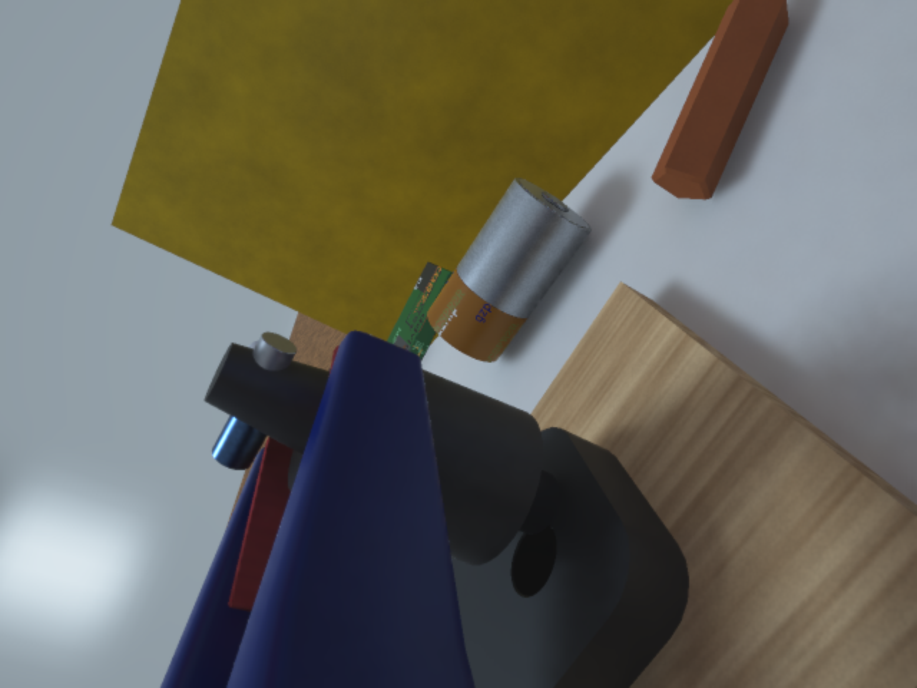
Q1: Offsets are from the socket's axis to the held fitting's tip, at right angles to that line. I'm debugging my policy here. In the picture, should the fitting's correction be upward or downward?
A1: Downward

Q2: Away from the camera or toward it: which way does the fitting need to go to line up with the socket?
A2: toward

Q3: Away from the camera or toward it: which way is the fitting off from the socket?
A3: away

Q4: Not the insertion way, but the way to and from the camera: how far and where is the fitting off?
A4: 4 mm too far from the camera
